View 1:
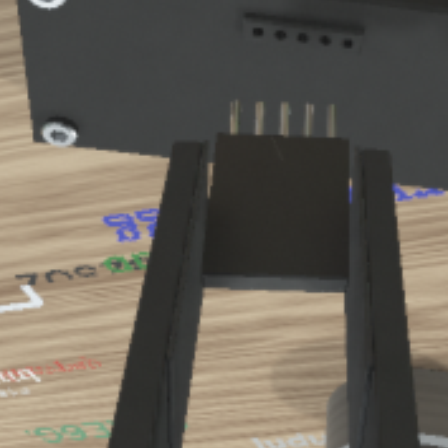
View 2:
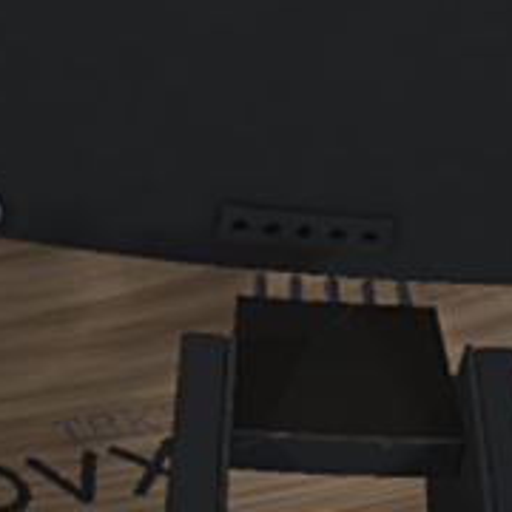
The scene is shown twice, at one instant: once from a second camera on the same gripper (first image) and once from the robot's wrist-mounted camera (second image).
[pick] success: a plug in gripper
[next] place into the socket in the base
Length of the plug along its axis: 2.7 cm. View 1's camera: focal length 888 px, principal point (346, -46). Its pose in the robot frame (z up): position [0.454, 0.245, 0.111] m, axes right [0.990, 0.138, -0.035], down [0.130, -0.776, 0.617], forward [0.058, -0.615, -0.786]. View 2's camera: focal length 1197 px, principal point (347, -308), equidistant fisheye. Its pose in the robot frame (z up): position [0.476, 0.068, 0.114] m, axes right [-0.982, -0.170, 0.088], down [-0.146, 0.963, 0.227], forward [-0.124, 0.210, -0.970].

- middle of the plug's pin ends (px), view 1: (284, 105)
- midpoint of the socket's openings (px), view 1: (302, 38)
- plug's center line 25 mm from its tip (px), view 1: (275, 270)
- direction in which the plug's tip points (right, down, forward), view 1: [0.00, -0.72, 0.69]
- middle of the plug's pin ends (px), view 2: (331, 283)
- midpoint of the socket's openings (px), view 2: (304, 233)
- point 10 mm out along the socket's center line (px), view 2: (310, 294)
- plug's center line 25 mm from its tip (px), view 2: (345, 444)
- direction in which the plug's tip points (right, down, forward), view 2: [-0.06, -0.09, 0.99]
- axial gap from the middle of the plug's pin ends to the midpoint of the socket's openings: 11 mm
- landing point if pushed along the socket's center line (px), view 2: (322, 214)
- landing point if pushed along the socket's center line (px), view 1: (291, 50)

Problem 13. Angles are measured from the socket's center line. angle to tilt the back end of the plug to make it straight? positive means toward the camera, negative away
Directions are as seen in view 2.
-8°

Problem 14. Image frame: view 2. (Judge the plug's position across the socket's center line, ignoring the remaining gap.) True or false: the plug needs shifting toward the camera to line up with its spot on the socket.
False

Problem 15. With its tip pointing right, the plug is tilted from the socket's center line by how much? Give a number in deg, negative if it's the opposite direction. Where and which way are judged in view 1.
-3

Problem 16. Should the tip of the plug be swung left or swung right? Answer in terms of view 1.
It should be swung right.
